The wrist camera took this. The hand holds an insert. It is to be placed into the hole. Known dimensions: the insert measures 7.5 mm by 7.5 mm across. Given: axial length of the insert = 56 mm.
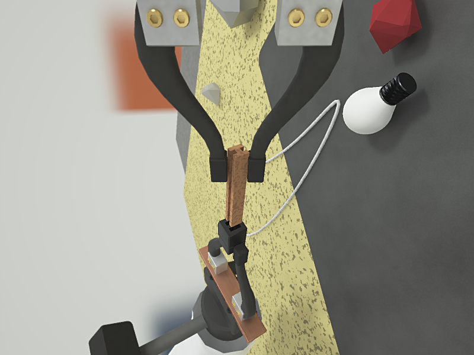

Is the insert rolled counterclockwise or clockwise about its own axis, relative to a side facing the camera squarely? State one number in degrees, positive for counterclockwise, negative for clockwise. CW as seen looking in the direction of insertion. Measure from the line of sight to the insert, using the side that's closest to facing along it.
+33

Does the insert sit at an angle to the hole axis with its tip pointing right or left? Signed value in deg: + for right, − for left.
0

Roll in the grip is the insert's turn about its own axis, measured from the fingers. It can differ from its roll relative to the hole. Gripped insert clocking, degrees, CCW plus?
+31°

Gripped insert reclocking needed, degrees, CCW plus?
-31°

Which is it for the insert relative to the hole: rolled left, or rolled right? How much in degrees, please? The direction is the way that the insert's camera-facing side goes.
0°

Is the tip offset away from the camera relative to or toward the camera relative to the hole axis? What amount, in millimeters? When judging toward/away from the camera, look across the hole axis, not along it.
Toward, 4.8 mm

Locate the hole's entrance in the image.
[233, 224]

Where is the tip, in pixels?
[233, 220]

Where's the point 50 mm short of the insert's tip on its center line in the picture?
[237, 159]

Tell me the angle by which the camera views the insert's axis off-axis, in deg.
35°

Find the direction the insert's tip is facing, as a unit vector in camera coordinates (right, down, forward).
[-0.04, 0.68, 0.73]

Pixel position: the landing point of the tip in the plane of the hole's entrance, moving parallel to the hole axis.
[232, 230]

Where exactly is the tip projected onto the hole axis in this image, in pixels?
[233, 214]
